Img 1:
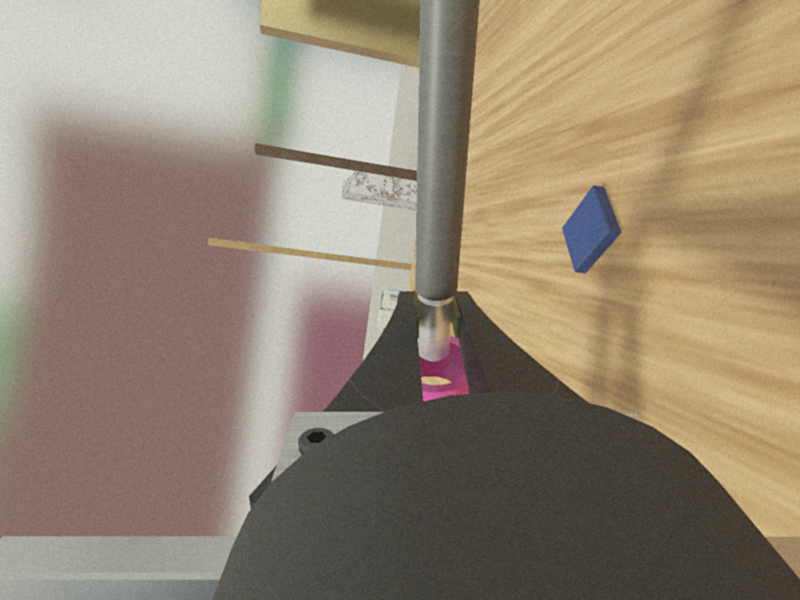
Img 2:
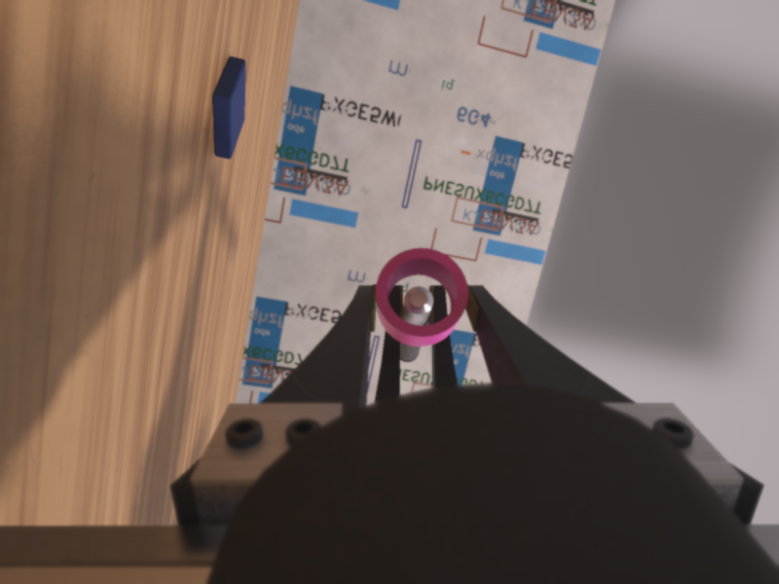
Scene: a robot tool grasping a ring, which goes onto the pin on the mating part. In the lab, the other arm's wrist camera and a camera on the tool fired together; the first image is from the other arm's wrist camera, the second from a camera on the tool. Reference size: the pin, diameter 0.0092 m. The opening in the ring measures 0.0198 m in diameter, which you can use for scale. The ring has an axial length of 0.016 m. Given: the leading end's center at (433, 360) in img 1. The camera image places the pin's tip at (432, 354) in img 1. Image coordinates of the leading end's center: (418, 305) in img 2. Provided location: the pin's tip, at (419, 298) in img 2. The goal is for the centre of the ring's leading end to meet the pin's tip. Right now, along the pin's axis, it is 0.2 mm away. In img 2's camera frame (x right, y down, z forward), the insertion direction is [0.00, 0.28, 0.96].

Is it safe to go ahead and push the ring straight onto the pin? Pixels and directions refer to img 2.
Yes. It's lined up and straight, so slide it straight on.
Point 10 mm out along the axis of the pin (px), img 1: (431, 380)
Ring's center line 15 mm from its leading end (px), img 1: (431, 397)
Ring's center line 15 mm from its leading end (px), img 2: (421, 291)
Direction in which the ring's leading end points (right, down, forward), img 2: [0.00, 0.28, 0.96]
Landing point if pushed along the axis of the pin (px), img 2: (418, 305)
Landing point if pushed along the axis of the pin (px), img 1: (433, 359)
